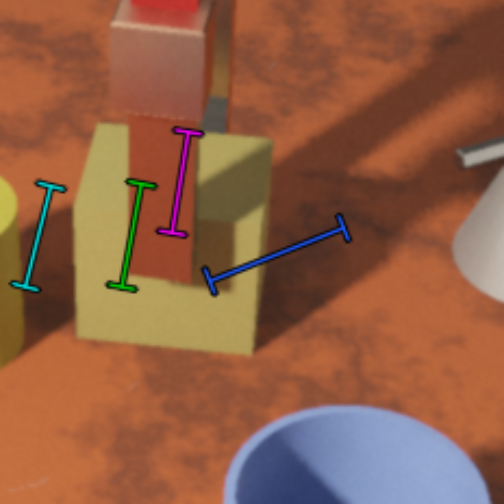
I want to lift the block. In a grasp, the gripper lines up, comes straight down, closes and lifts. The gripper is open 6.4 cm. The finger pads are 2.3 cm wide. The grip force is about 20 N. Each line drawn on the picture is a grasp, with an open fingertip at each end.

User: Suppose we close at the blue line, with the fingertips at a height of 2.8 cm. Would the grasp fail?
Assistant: Yes
